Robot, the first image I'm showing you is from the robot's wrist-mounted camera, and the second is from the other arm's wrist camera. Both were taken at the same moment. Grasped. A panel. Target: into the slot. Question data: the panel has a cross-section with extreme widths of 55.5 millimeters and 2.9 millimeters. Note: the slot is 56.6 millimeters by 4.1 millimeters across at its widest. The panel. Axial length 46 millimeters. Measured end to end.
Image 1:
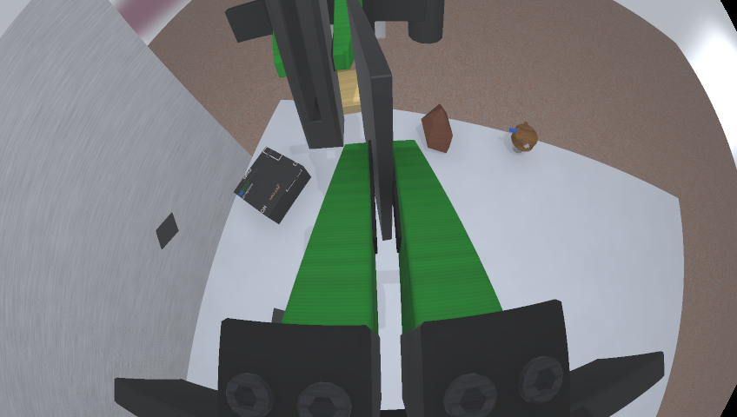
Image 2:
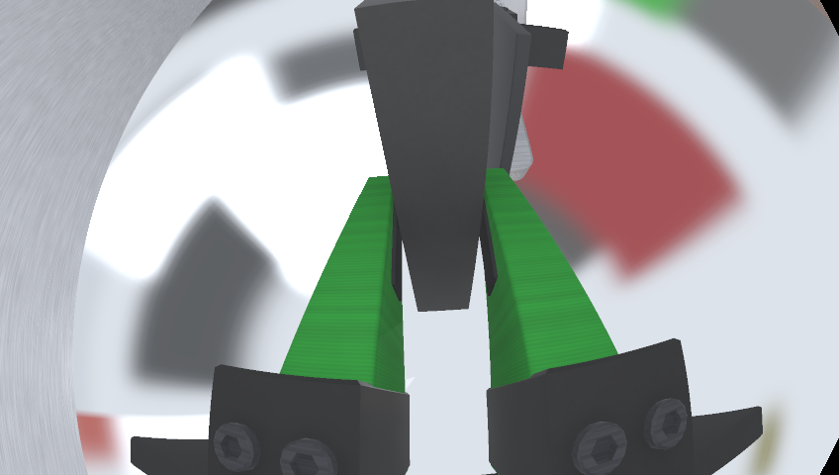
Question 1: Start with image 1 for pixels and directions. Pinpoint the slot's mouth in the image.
x=300, y=57
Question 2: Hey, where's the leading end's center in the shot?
x=361, y=75
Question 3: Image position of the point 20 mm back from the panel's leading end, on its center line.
x=369, y=111
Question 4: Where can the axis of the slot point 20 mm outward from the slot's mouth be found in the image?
x=288, y=92
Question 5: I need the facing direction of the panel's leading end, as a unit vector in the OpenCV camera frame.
[-0.11, -0.86, 0.49]
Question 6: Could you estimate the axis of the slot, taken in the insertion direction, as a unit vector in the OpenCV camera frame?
[-0.01, -0.87, 0.49]
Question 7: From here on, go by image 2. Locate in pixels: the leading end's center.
x=508, y=149
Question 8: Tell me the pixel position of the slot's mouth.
x=432, y=182
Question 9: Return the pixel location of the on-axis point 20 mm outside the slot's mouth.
x=429, y=138
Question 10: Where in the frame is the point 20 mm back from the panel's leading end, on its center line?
x=497, y=109
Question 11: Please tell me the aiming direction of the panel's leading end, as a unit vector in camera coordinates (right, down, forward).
[-0.10, 0.80, -0.60]
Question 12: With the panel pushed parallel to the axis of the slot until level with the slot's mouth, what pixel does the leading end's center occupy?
x=509, y=150
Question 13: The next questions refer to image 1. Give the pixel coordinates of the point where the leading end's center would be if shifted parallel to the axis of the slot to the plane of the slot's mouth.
x=361, y=74
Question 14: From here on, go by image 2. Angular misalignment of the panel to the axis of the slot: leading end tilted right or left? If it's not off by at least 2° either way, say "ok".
Left
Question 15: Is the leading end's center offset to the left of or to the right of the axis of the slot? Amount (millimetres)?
19.9 mm right
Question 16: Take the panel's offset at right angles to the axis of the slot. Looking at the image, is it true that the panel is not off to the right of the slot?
No
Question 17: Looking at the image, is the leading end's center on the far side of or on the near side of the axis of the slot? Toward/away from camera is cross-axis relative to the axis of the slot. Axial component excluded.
Near side
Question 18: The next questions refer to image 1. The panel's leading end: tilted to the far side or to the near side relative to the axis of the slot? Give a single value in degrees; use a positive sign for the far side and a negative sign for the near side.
1
